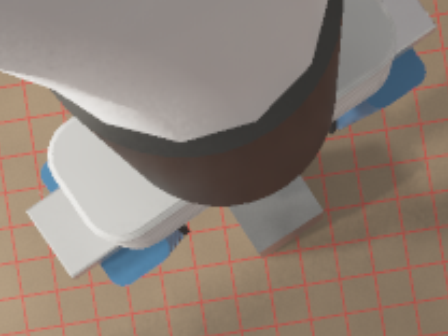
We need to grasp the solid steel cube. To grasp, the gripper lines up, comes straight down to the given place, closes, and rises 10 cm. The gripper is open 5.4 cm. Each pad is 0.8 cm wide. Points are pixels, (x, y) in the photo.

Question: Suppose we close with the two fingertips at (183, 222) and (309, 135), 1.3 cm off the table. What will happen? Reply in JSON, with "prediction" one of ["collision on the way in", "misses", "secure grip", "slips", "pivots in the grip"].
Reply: {"prediction": "secure grip"}
